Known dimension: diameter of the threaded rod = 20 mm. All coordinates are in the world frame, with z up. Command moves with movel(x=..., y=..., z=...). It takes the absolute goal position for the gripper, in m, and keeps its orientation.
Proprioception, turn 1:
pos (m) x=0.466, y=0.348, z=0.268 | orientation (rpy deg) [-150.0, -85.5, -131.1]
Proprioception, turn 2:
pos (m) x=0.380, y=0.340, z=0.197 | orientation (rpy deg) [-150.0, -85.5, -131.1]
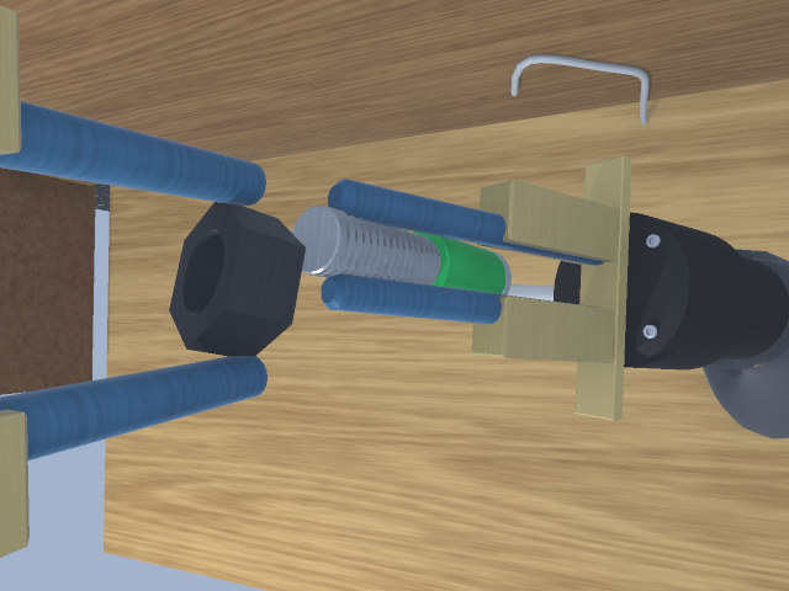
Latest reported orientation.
[-150.0, -85.5, -131.1]
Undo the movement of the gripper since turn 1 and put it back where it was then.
movel(x=0.466, y=0.348, z=0.268)
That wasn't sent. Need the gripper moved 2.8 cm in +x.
movel(x=0.408, y=0.340, z=0.197)
